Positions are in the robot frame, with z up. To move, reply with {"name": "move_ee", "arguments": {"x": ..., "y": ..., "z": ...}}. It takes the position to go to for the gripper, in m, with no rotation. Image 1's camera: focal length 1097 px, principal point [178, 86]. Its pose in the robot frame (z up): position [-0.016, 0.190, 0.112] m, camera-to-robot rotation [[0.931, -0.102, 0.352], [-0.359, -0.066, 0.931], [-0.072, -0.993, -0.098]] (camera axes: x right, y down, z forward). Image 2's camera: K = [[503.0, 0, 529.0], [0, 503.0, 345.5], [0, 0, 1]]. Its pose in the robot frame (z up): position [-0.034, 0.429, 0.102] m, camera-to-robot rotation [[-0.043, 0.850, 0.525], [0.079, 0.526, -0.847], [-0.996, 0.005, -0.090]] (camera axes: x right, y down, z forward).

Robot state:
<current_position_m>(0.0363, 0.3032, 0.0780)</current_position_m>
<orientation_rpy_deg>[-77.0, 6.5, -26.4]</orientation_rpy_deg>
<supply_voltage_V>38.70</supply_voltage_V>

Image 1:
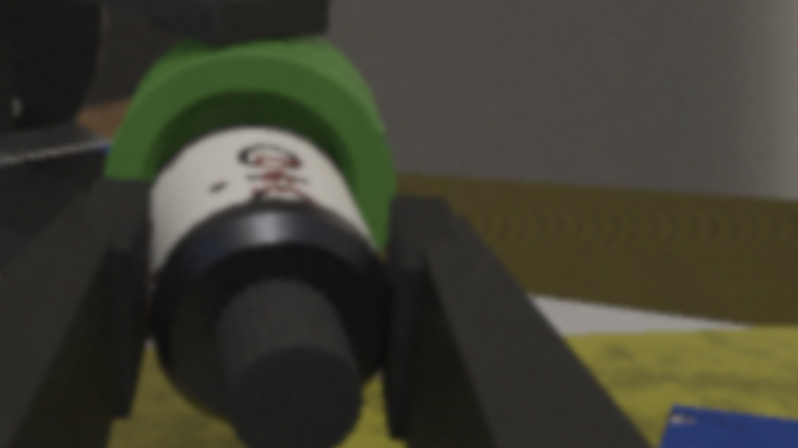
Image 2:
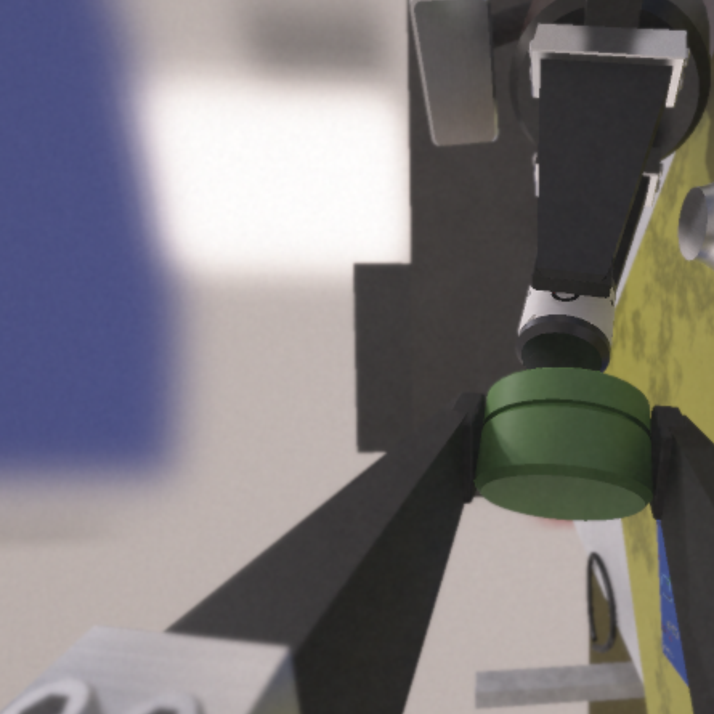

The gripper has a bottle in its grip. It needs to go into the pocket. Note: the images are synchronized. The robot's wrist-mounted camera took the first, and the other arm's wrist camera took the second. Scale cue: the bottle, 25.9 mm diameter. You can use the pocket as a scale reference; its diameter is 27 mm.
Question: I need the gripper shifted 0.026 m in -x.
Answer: {"name": "move_ee", "arguments": {"x": 0.0103, "y": 0.3032, "z": 0.0780}}

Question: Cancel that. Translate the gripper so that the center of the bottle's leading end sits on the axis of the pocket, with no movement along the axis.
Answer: {"name": "move_ee", "arguments": {"x": 0.0364, "y": 0.3035, "z": 0.0756}}
